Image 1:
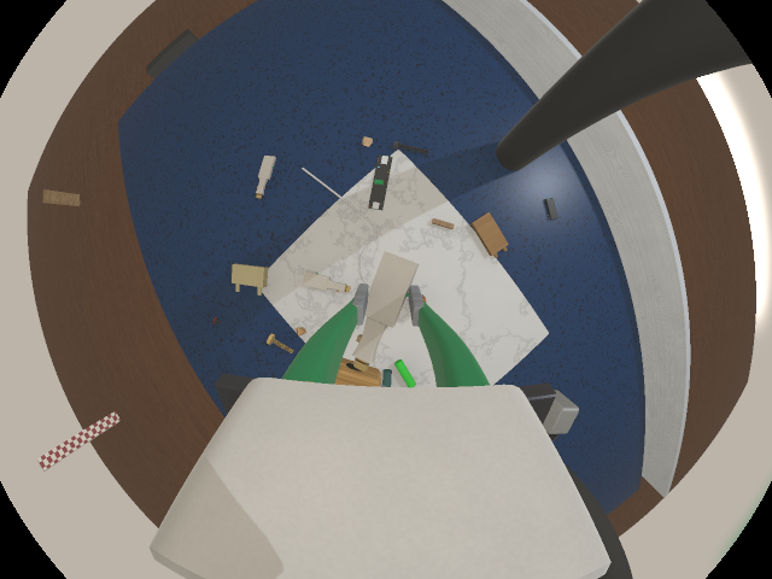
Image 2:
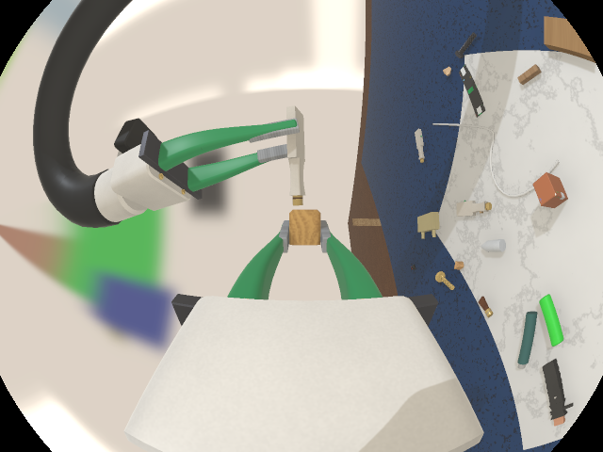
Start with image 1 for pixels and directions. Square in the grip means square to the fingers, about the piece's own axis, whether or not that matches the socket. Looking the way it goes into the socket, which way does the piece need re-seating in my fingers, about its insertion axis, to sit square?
Counterclockwise

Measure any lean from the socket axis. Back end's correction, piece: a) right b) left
b

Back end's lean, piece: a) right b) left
a

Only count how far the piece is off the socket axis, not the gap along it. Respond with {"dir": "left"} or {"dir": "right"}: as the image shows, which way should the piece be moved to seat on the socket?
{"dir": "left"}

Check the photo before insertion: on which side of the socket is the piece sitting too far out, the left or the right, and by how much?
The right, 3.4 mm

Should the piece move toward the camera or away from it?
away

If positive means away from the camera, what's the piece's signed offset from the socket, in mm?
-4.5 mm

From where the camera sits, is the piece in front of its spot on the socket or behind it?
in front

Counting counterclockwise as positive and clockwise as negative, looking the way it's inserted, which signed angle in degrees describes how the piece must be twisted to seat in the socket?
17°

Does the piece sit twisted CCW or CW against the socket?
It sits twisted 17° CW.

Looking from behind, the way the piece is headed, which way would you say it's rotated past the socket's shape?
Clockwise.
